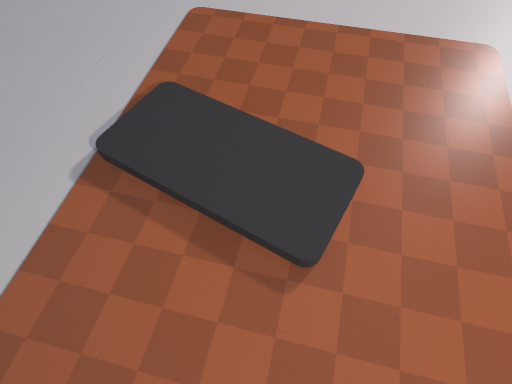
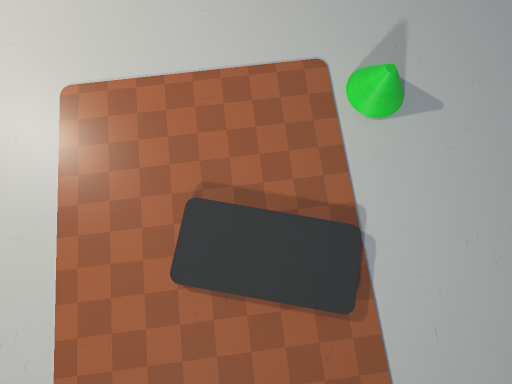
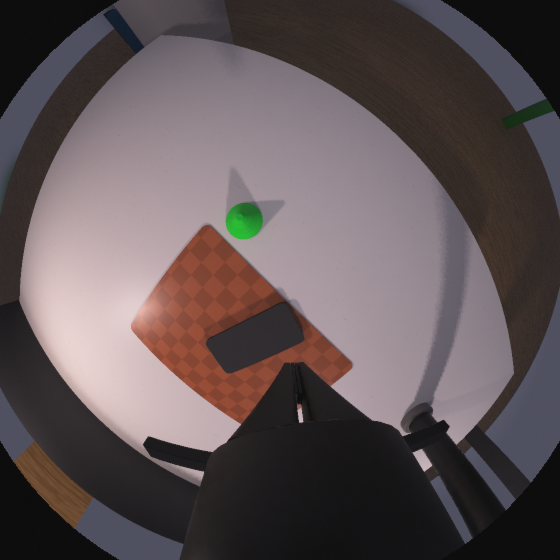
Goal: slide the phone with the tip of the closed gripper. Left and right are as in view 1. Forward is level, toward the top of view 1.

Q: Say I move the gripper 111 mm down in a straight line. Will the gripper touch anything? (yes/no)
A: no
